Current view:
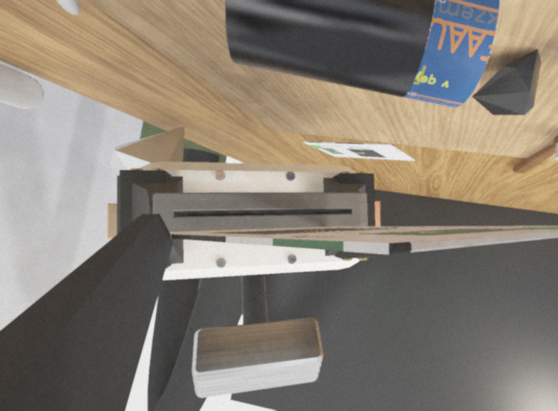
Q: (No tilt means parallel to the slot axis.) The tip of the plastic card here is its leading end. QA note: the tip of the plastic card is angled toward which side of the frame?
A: Left
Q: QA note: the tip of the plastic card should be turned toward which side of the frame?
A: Right
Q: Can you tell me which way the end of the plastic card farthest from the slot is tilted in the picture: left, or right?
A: Right
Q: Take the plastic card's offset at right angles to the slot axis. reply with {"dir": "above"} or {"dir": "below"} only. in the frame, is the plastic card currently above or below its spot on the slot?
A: {"dir": "below"}
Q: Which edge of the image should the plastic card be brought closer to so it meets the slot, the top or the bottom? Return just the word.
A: top
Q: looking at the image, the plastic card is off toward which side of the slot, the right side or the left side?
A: the left side
